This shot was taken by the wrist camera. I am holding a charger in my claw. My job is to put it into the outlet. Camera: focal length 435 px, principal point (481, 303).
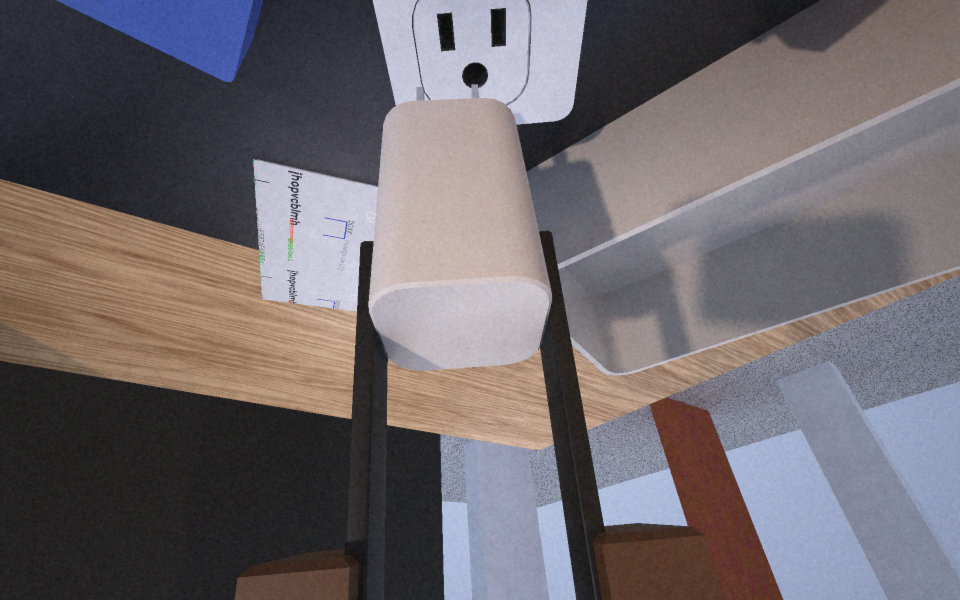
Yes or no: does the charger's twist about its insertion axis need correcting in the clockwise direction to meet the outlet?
No

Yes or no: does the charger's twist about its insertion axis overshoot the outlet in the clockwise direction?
Yes

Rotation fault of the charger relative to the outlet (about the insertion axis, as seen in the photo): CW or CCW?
CW

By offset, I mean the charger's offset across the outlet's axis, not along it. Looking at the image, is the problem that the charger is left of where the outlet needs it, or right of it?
It's left of it.

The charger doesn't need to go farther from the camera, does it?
No, it doesn't.
